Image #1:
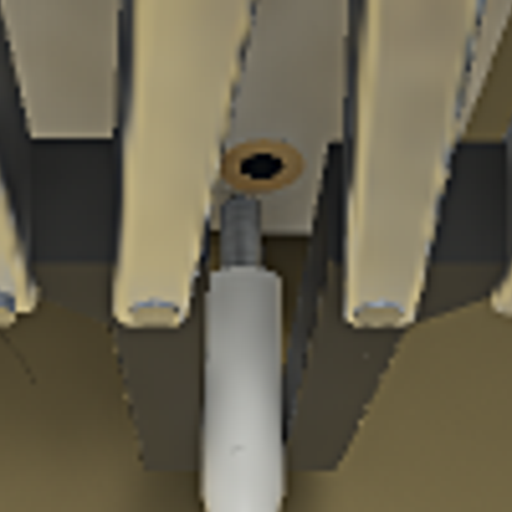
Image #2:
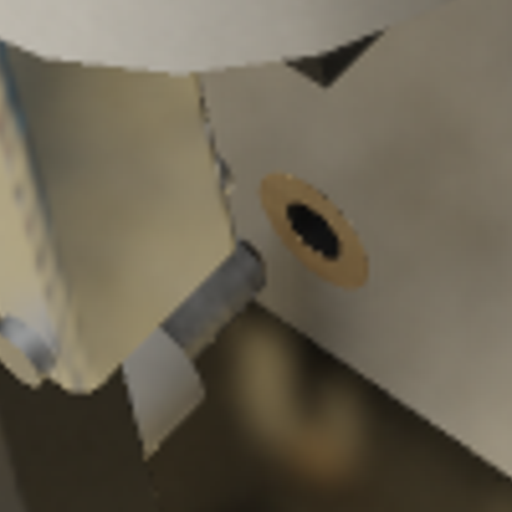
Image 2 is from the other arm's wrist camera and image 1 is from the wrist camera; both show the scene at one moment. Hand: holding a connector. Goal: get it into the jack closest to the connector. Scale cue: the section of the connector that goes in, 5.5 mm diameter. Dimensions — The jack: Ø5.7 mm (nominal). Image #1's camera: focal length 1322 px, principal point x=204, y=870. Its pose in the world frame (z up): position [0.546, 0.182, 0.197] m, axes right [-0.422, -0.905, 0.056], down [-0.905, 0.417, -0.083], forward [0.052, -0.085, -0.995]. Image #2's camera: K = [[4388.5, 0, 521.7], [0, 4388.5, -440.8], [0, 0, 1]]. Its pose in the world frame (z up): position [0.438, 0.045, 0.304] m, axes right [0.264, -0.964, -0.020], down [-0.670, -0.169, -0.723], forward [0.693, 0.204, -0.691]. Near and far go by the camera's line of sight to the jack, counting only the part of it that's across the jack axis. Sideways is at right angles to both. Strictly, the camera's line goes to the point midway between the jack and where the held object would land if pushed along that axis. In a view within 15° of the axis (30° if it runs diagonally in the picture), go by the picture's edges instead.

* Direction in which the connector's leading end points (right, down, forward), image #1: [0.00, -1.00, 0.00]
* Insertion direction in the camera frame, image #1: [-0.01, -1.00, 0.08]
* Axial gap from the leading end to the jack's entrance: 5 mm
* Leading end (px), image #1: x=241, y=201

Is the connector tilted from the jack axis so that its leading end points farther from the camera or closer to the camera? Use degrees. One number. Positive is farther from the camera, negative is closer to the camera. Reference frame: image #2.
-4
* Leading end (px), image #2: x=247, y=254

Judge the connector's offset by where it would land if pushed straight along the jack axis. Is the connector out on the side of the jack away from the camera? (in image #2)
Yes

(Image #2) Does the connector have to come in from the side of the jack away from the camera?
Yes
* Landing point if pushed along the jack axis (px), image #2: x=288, y=216
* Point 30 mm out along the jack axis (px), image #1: x=264, y=385
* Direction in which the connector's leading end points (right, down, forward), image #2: [0.64, -0.60, 0.49]
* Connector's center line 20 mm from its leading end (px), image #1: x=242, y=353
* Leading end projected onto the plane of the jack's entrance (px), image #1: x=240, y=167
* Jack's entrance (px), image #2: x=314, y=230
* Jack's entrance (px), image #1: x=261, y=166
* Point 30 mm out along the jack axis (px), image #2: x=45, y=482
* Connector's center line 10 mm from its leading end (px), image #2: x=160, y=342

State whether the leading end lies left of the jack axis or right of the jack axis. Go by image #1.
Left

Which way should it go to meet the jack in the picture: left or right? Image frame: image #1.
Right
